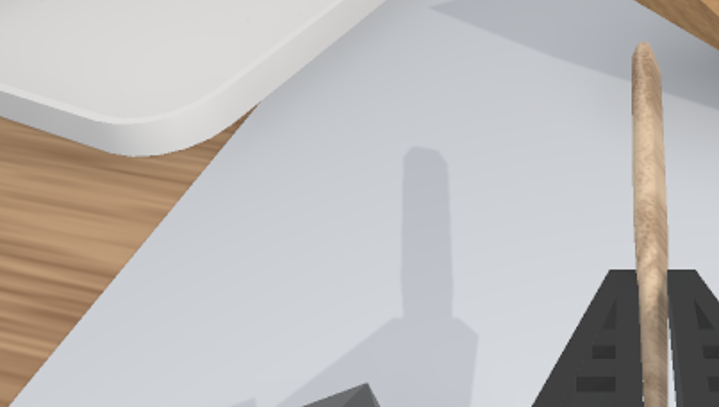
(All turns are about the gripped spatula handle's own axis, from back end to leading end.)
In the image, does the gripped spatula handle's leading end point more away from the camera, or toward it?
Away
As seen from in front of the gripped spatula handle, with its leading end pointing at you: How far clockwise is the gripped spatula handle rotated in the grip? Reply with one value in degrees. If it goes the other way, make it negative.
20.4
